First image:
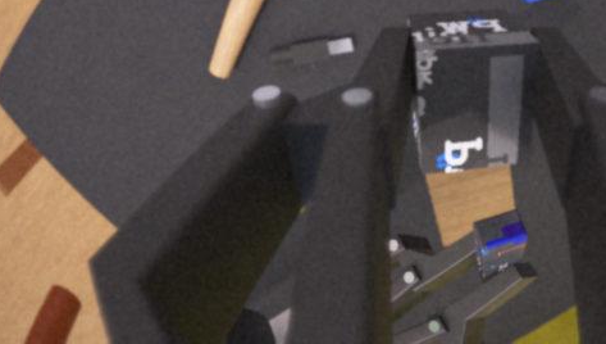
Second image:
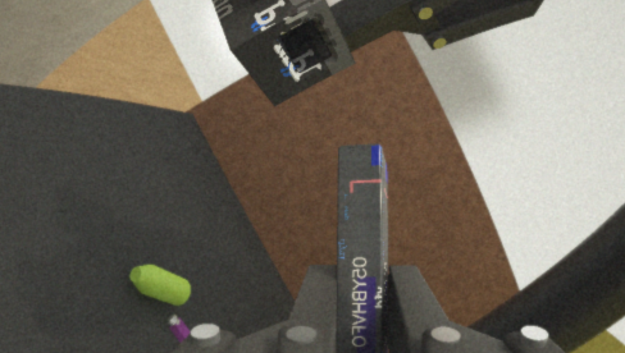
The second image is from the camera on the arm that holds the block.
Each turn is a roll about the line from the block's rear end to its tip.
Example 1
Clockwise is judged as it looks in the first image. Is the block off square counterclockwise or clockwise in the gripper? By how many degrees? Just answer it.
clockwise, 11°
